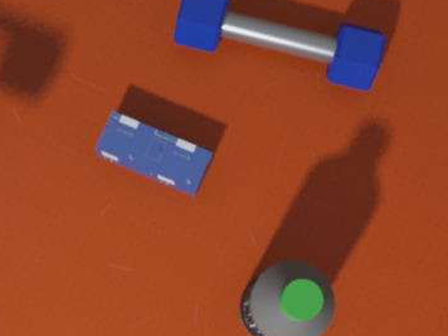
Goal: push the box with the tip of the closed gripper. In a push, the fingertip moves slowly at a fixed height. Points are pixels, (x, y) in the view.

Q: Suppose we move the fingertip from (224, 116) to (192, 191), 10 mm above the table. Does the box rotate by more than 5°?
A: Yes.

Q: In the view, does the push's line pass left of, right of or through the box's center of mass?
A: Right of it

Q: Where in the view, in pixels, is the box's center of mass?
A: (153, 154)
